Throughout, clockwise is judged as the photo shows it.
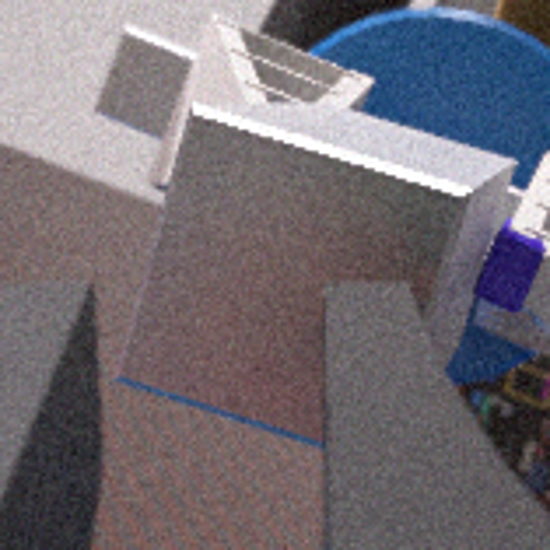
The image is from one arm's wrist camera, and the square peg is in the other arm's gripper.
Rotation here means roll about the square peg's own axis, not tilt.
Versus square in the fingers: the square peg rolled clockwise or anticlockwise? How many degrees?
anticlockwise, 5.6 deg

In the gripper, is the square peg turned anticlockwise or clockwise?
anticlockwise
